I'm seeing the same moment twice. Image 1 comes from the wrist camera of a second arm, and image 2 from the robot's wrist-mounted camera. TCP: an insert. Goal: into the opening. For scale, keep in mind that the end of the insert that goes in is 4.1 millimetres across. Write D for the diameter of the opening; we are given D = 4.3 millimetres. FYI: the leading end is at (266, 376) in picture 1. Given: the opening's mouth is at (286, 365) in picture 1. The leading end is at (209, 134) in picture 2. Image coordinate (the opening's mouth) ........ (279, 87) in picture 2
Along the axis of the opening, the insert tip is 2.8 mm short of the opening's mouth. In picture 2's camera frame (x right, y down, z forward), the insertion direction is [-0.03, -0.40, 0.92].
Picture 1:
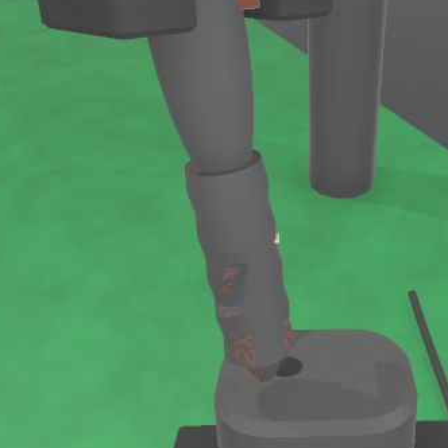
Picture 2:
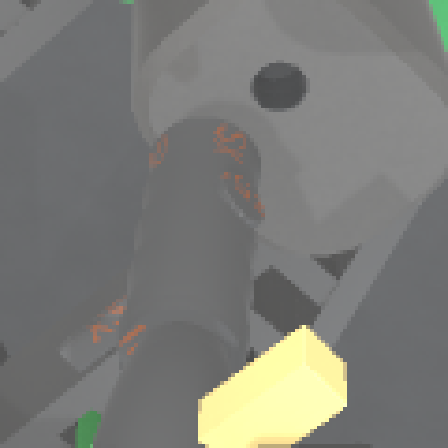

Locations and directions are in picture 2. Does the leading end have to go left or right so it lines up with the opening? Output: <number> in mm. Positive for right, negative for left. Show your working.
Leading end at (209, 134), opening at (279, 87)
Gap along the axis ≈ 2.8 mm
Pushed straight in, it lands at (207, 115)
Its miss has a component of 74.5 px left
Scale that way ≈ 12.67 px/mm
Offset = 74.5 / 12.67 = 5.9 mm
=> 5.9
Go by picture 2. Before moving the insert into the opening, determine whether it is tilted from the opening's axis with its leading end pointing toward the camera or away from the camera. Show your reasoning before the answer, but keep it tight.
If it were straight, the insert would be seen about 33° from end-on
It's seen about 30° from end-on
Its tail end leans 33 - 30 = 3° toward the camera, so its leading end points away from the camera
=> away
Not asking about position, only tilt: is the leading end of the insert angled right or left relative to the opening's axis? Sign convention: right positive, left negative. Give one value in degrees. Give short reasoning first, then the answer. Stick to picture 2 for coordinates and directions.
Leading end at (209, 134)
30 mm back along its center line: (178, 378)
If it were straight, that would be at (231, 399)
The difference has a component of 49.5 px left
At about 16.23 px/mm, that's 49.5 / 16.23 = 3.0 mm
Its tail end leans asin(3.0 / 30) = 6° that way, so its leading end points right
=> 6
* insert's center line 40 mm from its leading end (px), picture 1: (199, 45)
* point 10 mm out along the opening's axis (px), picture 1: (283, 300)
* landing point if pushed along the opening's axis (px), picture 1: (267, 394)
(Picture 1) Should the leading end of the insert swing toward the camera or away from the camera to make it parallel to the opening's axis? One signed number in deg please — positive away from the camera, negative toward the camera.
-2
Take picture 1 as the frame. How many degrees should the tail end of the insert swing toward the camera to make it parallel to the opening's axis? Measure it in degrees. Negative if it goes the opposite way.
-2
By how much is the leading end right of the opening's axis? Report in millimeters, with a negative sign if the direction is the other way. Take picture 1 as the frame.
-2.6
